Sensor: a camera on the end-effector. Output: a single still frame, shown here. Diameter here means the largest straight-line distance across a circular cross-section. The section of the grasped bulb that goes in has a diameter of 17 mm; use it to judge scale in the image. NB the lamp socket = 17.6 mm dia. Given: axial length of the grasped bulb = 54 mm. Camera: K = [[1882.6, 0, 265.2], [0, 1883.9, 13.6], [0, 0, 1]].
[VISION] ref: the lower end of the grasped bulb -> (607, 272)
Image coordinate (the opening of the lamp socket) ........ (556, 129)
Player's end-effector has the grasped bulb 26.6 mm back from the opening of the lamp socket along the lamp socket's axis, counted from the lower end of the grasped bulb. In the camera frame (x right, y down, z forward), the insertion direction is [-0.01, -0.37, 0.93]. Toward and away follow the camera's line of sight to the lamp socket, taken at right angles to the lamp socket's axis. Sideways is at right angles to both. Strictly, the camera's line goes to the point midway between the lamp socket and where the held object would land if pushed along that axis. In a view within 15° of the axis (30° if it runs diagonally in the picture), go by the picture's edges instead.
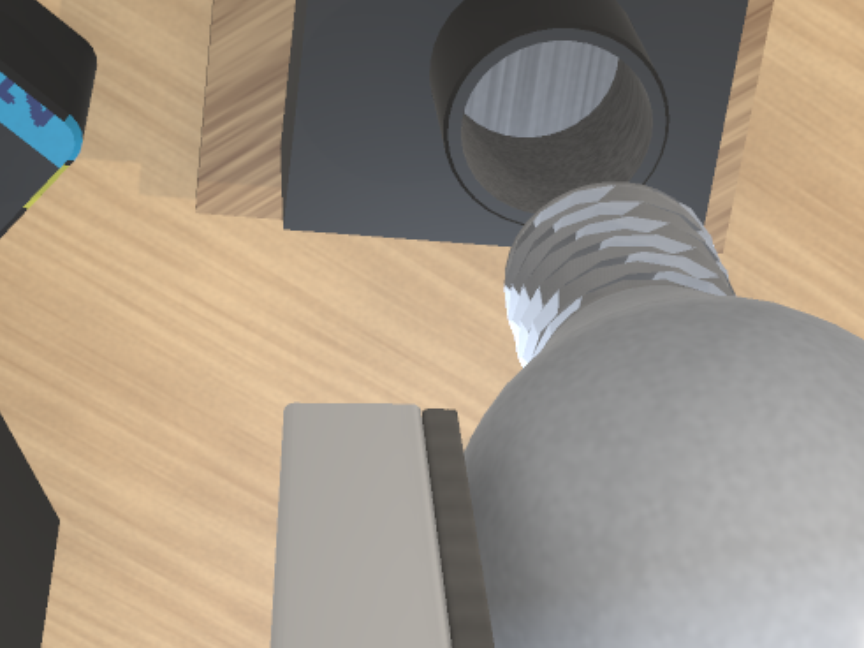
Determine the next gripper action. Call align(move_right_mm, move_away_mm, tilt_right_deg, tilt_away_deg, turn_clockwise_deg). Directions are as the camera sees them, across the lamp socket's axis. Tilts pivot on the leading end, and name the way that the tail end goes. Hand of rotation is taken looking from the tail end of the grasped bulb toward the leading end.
align(0.1, 0.0, 0, 0, 0)
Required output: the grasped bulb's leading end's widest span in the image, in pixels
197 px
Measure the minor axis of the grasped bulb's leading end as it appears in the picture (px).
169 px
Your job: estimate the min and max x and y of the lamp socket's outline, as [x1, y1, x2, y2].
[461, 40, 652, 214]
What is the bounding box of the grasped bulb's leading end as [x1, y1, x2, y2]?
[509, 184, 704, 356]
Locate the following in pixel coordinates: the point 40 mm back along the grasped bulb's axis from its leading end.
(728, 606)
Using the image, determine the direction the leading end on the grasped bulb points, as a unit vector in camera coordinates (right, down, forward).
[-0.01, -0.37, 0.93]
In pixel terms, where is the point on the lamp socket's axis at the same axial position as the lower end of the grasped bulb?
(608, 272)
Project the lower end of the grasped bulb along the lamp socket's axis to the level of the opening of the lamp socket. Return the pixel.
(555, 129)
